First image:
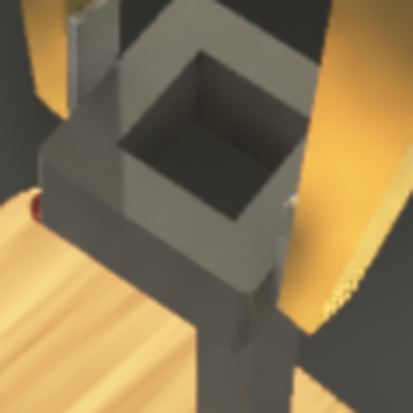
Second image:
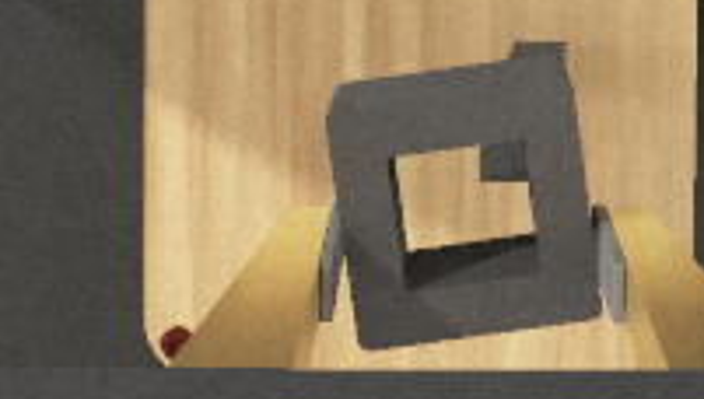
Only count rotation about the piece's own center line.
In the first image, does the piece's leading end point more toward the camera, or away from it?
away

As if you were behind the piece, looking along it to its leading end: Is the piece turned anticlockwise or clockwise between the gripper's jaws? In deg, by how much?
8.4 deg anticlockwise

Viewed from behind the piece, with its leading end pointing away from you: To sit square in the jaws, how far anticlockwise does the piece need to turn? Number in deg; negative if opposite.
-8.4

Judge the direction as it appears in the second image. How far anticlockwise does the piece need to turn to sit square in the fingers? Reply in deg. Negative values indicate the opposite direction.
-8.4

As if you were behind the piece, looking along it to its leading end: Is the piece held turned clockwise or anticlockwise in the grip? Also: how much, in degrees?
8.4 deg anticlockwise
